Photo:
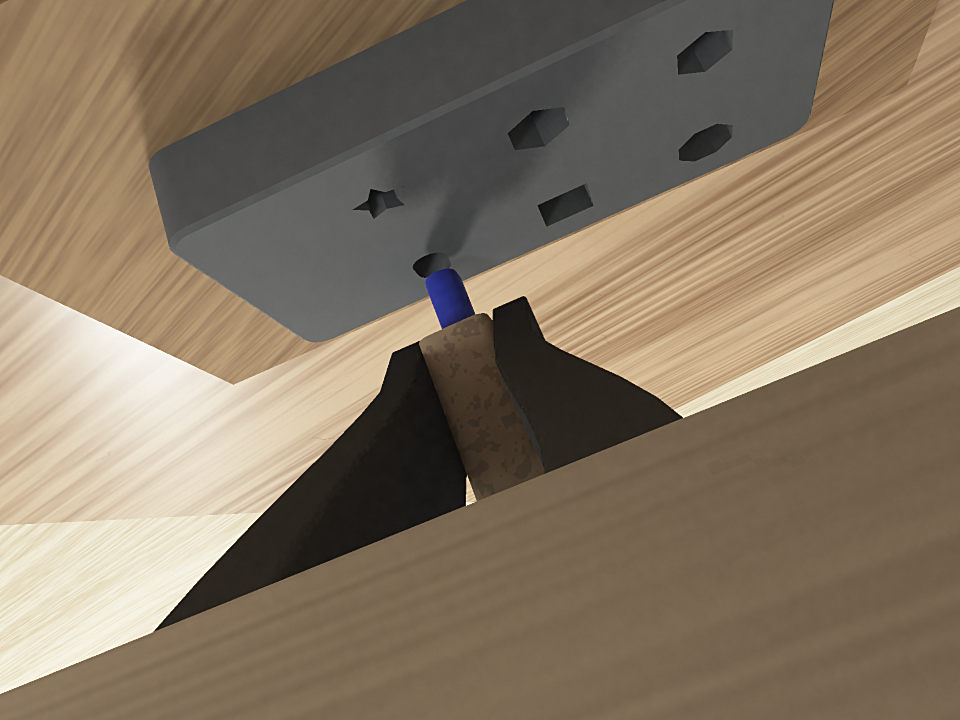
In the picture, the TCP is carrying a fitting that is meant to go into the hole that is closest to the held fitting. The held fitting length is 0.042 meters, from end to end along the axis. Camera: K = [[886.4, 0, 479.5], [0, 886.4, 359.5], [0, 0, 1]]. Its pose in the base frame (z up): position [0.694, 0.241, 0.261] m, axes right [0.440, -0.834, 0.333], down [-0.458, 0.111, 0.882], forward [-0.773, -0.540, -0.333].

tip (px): (442, 280)
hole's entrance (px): (432, 265)
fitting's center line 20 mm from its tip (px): (489, 400)
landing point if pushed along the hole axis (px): (436, 264)

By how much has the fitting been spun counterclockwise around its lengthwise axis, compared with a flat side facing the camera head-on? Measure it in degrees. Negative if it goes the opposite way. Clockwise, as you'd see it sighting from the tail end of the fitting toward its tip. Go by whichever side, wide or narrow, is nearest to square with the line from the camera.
8

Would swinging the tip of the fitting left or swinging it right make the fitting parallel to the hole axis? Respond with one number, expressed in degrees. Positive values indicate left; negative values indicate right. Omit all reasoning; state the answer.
-1

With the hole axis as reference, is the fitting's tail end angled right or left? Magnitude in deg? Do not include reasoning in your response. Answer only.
1 degree right

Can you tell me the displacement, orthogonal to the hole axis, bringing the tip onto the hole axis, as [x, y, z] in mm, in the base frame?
[-0.2, 0.7, 0.0]

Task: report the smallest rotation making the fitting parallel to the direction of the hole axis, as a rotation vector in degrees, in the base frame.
[0, 0, 0]

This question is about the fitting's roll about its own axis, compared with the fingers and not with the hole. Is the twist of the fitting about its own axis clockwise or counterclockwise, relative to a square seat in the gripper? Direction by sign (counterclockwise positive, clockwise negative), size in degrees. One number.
0

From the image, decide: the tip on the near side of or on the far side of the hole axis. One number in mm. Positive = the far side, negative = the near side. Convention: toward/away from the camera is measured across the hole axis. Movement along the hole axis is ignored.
0.3

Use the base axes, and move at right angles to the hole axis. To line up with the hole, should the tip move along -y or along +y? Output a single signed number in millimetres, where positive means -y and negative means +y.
-0.7

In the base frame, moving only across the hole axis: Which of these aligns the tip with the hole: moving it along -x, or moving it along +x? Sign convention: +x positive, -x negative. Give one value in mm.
-0.2
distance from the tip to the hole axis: 0.8 mm
